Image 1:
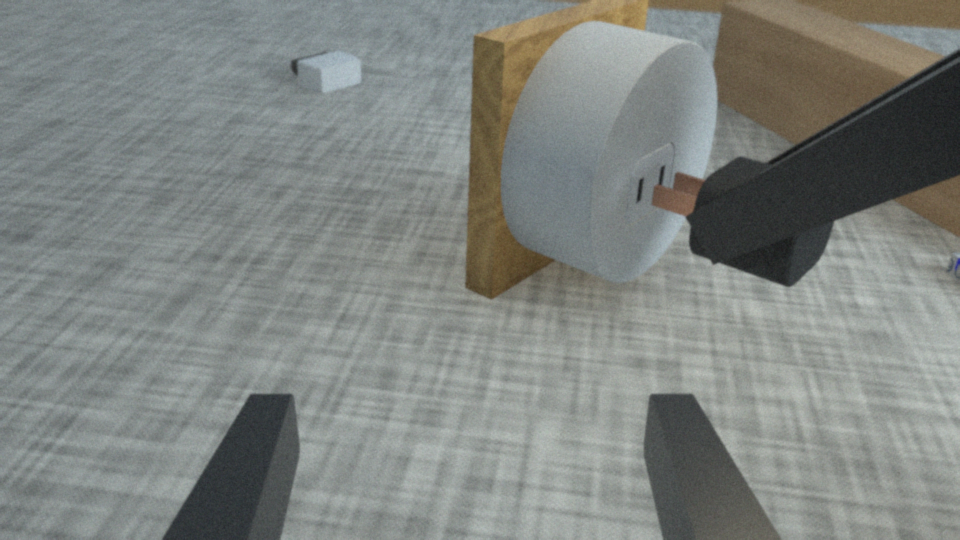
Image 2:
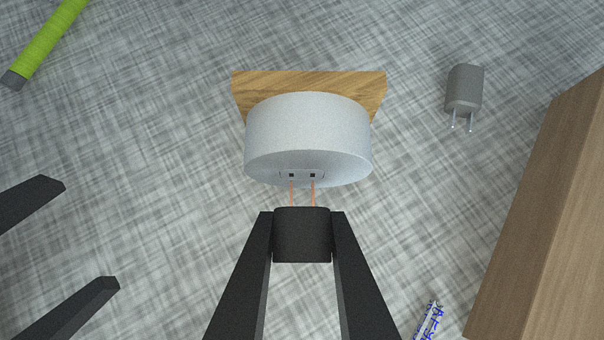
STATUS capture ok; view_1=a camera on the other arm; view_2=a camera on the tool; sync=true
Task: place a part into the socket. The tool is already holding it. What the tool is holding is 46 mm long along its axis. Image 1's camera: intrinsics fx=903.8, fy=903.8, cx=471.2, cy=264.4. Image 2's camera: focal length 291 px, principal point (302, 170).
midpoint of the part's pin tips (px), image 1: (664, 187)
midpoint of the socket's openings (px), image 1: (650, 183)
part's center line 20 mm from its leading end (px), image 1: (726, 207)
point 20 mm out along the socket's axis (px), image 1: (712, 203)
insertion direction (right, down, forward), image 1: [-0.77, -0.33, 0.54]
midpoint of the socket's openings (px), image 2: (302, 175)
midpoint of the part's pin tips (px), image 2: (301, 182)
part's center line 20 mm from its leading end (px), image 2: (301, 215)
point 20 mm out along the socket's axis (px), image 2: (301, 208)
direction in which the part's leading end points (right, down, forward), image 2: [0.00, -0.95, 0.31]
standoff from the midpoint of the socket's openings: 4 mm
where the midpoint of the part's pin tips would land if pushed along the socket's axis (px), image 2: (302, 175)
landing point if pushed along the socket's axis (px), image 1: (650, 183)
